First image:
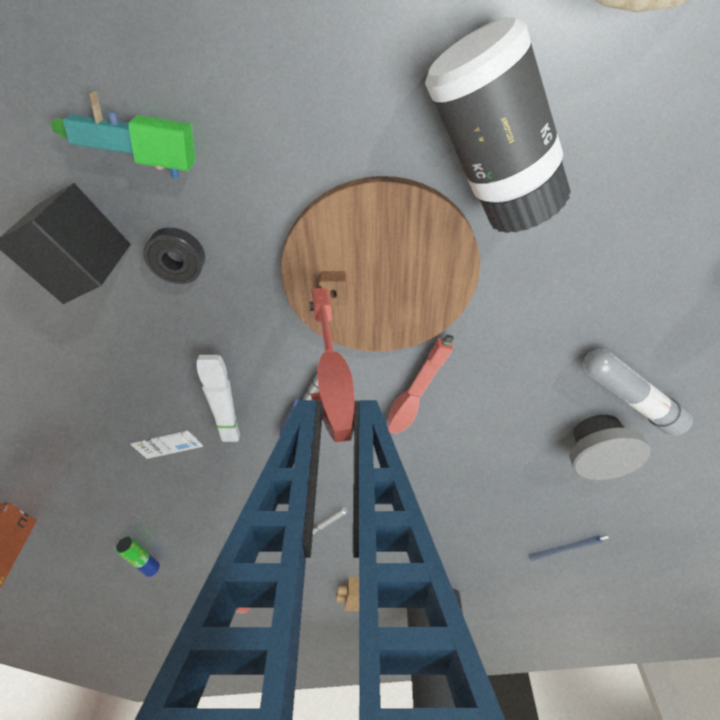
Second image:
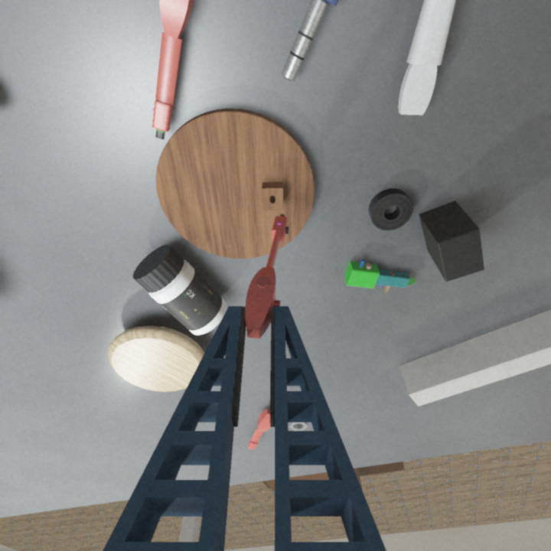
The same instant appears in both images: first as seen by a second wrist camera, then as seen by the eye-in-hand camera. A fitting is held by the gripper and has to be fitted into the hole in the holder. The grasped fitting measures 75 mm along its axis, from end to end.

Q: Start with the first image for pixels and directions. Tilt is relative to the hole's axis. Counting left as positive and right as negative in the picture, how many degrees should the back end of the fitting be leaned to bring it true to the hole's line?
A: 8°

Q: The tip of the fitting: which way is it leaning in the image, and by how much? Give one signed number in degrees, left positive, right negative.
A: 8°

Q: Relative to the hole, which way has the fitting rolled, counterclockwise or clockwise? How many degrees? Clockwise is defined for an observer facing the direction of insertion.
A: Unclear from this view: somewhere between 24° clockwise and 5° counterclockwise. I'd look again from closer, or from another side.

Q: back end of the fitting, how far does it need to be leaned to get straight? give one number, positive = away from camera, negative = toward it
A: +5°

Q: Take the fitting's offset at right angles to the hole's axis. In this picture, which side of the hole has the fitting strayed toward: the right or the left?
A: It has strayed toward the left.

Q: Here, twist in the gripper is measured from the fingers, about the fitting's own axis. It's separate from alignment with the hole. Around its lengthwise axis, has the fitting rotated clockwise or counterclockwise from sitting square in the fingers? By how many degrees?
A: Unclear from this view: probably between 14° clockwise and 15° counterclockwise. I'd look again from closer, or from another side.

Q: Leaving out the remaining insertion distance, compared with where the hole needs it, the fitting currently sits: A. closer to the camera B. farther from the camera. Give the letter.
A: A

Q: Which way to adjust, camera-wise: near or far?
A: Far.
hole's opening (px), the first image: [333, 293]
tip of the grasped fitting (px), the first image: [319, 290]
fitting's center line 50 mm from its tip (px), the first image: [333, 374]
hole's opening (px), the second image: [272, 199]
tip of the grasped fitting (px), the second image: [282, 217]
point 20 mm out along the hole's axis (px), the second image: [272, 219]
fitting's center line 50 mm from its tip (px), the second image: [265, 285]
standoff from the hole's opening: 6.5 mm
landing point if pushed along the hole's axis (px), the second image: [282, 210]
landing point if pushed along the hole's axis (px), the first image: [320, 280]

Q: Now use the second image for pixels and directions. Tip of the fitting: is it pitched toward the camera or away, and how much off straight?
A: Toward, 4°

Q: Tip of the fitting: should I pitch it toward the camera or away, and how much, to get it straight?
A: Away, 4°

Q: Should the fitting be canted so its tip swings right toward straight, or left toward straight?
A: Left

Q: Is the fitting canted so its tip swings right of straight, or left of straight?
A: Right
